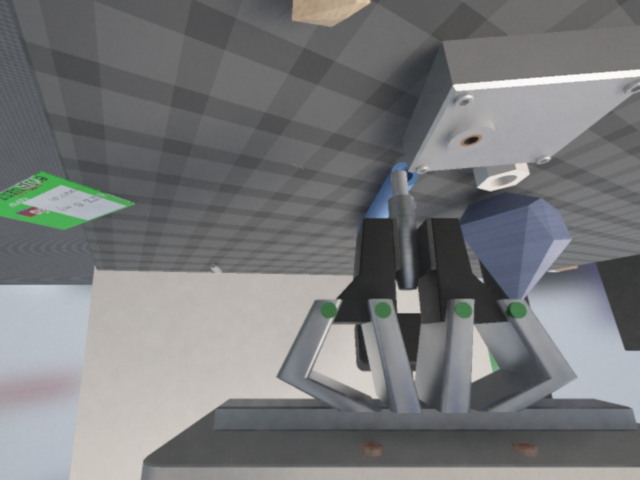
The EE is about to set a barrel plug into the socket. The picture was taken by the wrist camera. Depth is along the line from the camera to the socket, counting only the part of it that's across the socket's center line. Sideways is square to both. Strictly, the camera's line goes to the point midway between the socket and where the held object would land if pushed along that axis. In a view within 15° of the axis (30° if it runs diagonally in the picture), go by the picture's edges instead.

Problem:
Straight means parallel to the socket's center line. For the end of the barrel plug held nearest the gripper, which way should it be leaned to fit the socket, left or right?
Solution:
right

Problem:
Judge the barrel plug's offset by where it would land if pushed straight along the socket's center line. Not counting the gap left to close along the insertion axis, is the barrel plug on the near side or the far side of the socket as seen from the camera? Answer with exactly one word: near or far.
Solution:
near

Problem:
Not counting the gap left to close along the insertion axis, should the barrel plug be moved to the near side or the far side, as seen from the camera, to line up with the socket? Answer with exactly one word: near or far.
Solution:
far

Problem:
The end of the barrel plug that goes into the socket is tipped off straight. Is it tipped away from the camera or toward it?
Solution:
away

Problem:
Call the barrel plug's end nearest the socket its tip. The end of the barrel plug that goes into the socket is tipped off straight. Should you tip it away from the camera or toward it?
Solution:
toward

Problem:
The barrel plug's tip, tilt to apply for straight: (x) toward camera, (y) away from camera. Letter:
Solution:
x

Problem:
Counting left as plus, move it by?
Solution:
-28.0 mm

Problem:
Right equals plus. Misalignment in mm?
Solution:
-28.0 mm

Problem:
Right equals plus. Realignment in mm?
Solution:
28.0 mm
